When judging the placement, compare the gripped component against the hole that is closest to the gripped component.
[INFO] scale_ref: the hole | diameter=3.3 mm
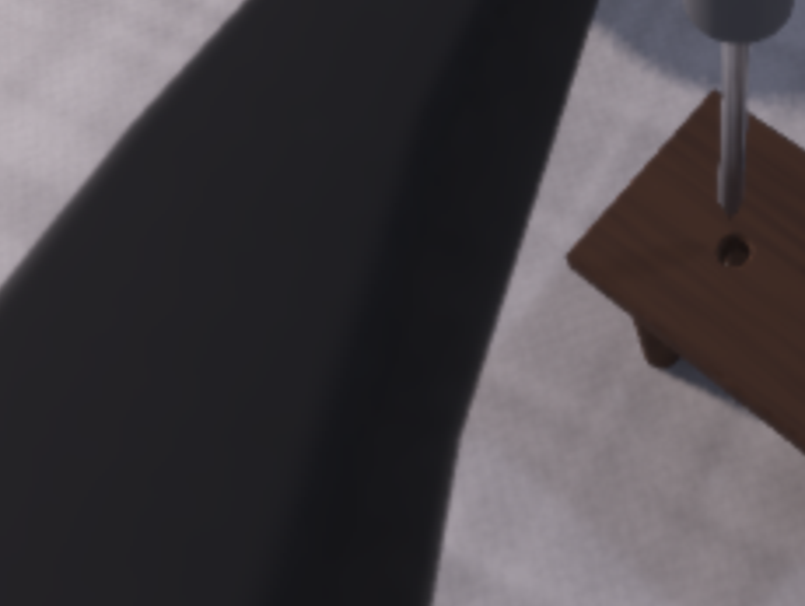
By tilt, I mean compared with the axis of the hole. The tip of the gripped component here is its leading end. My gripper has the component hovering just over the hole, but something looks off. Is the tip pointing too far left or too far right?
Too far left.
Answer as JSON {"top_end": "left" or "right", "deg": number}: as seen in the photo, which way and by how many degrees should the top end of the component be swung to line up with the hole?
{"top_end": "left", "deg": 7.4}
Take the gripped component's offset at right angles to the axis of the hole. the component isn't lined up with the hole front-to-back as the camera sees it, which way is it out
back, away from the camera
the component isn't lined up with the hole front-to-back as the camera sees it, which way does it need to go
forward, toward the camera
